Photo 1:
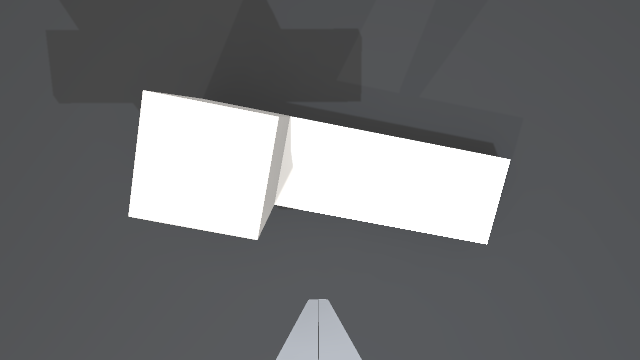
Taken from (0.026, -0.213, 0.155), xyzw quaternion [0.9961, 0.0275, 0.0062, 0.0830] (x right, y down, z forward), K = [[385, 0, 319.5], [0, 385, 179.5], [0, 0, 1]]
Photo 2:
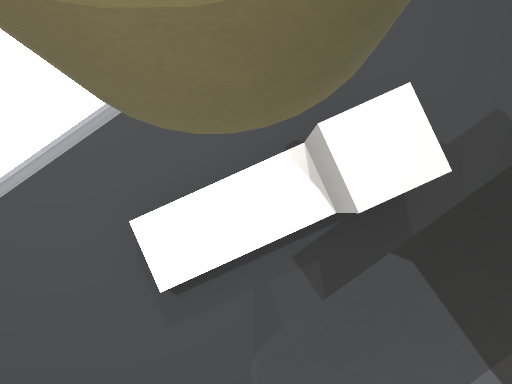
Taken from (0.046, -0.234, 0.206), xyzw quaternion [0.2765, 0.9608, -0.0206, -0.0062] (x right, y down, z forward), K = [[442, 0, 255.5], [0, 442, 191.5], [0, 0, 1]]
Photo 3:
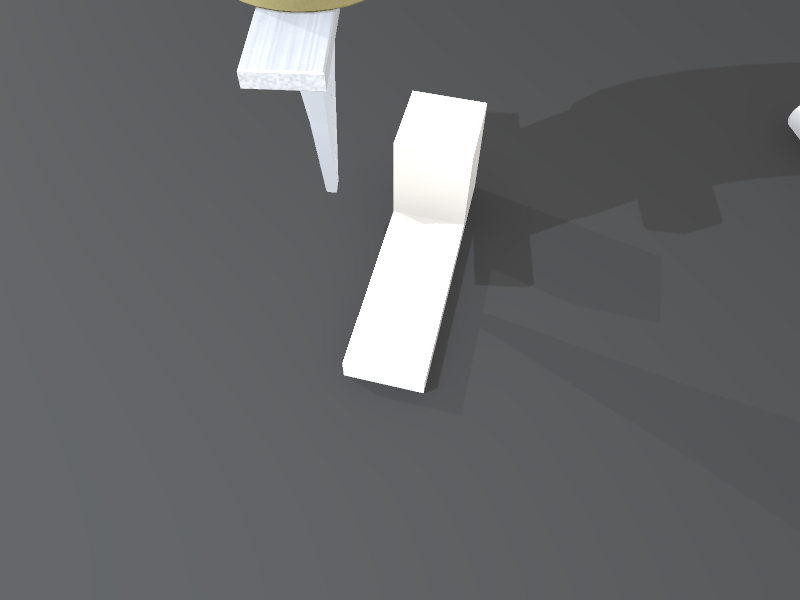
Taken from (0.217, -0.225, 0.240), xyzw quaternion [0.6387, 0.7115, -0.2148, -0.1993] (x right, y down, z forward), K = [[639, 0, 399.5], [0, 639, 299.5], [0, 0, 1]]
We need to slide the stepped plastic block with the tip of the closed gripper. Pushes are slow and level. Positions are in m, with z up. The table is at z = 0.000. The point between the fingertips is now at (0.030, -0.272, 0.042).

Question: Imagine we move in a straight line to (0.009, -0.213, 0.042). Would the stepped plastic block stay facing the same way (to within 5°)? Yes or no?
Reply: Yes

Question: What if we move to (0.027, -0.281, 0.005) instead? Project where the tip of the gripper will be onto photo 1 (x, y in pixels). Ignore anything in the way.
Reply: (311, 282)
